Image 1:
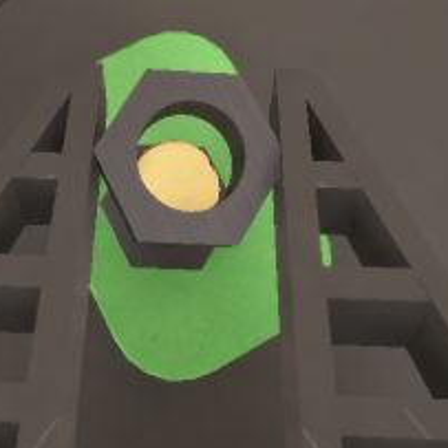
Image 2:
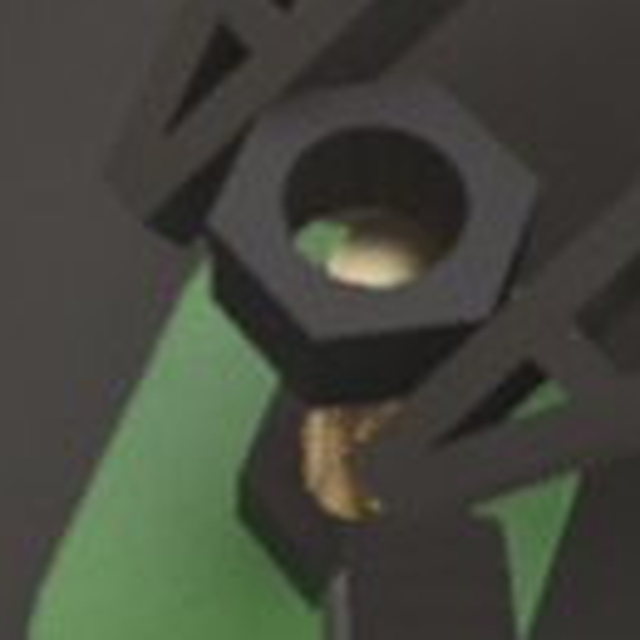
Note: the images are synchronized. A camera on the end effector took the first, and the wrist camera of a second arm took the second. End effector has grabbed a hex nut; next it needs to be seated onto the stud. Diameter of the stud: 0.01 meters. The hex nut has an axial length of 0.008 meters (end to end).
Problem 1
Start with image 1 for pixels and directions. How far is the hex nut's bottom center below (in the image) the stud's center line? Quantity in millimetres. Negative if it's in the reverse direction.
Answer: -2.2

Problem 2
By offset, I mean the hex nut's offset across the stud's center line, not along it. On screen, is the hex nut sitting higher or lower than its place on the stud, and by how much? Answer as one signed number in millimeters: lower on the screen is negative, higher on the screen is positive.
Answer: +2.2 mm

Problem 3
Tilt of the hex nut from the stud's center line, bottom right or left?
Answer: left

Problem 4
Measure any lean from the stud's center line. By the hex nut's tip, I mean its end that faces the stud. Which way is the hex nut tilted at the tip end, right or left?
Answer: Left

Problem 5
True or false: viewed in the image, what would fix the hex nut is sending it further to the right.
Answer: False
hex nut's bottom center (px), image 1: (182, 164)
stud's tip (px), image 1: (173, 187)
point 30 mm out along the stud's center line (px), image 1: (182, 146)
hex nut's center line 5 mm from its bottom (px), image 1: (187, 159)
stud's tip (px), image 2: (406, 278)
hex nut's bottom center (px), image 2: (367, 282)
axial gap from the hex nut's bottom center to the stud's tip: 0.7 mm
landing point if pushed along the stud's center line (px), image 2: (366, 288)
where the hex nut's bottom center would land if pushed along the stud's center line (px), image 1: (182, 165)

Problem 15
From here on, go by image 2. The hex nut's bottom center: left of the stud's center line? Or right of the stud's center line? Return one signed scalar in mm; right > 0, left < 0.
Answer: -2.1

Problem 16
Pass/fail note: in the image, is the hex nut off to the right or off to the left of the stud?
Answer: Off to the left

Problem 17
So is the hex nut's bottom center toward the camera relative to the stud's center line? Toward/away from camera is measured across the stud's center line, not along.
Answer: yes
